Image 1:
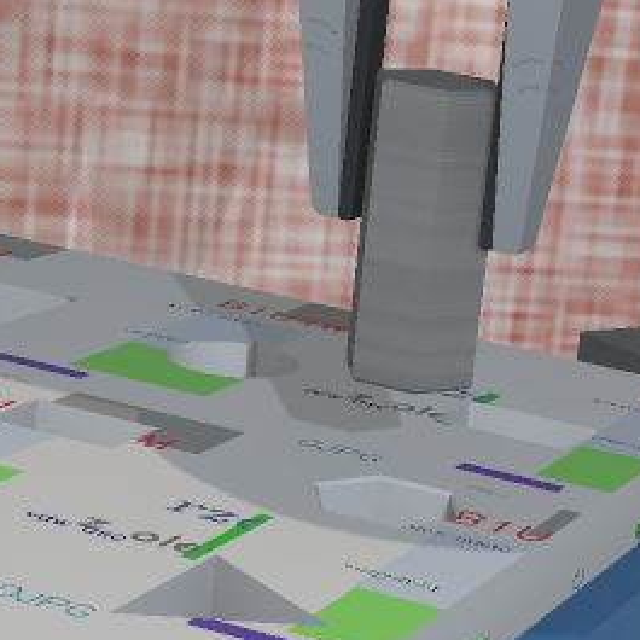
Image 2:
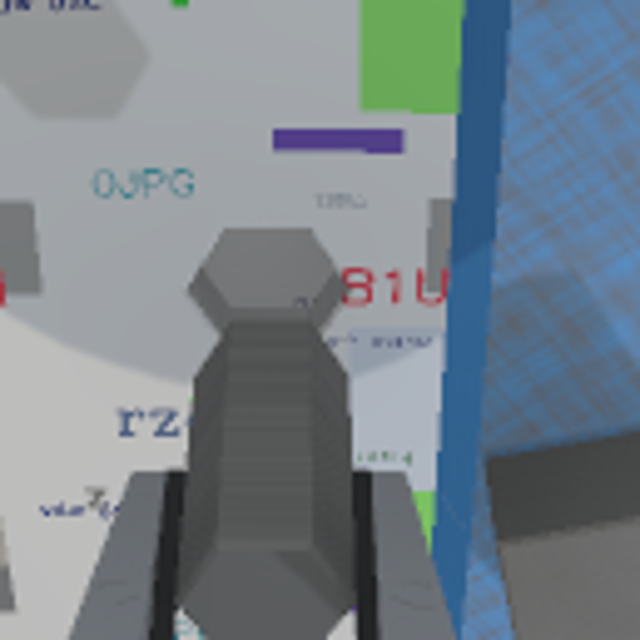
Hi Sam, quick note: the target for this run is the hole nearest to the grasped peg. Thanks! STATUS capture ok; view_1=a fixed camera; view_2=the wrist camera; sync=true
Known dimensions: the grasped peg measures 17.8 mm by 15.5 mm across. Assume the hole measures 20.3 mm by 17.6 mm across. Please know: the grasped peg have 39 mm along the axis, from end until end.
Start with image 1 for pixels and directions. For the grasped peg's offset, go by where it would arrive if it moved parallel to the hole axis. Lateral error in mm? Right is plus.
1 mm

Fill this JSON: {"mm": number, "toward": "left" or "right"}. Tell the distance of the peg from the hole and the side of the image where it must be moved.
{"mm": 1, "toward": "left"}

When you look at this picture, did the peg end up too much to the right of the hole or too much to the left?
right
